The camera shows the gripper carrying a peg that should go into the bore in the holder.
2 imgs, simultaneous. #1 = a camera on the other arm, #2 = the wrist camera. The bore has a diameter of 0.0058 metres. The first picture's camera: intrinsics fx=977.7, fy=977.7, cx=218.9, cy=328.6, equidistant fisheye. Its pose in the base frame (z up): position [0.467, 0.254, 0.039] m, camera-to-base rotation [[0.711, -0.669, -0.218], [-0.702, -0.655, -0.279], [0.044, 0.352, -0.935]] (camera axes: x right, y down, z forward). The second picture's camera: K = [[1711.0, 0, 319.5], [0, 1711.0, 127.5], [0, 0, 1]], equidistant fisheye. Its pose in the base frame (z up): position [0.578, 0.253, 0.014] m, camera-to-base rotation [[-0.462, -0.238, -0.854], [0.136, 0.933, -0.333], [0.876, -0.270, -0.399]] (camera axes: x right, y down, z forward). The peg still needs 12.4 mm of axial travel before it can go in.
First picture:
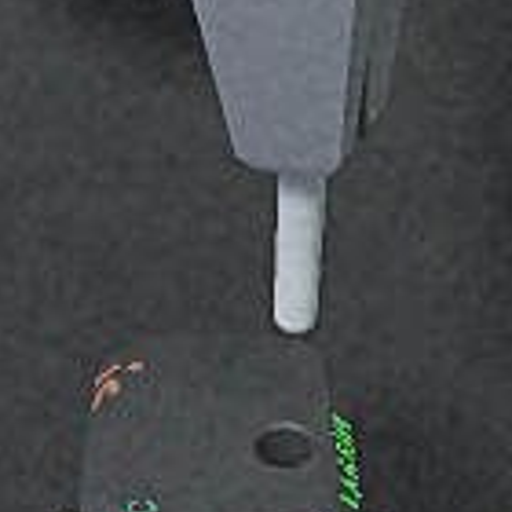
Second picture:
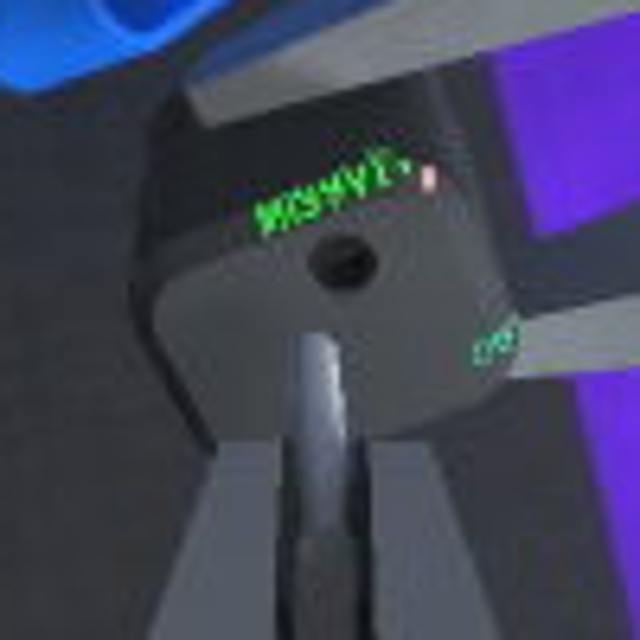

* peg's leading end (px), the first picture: (294, 329)
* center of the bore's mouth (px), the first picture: (284, 444)
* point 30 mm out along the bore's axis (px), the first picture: (299, 185)
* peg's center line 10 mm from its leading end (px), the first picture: (299, 241)
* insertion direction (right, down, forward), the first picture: [0.00, 0.79, 0.61]
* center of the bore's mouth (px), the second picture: (340, 265)
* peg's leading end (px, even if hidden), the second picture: (310, 344)
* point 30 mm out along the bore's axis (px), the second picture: (361, 456)
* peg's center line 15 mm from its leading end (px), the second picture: (319, 445)
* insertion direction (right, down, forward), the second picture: [-0.04, -0.41, 0.91]
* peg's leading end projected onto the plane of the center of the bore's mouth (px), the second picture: (305, 272)
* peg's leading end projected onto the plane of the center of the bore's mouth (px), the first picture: (288, 423)
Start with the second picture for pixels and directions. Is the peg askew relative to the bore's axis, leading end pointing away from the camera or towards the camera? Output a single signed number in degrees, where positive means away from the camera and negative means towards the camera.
0
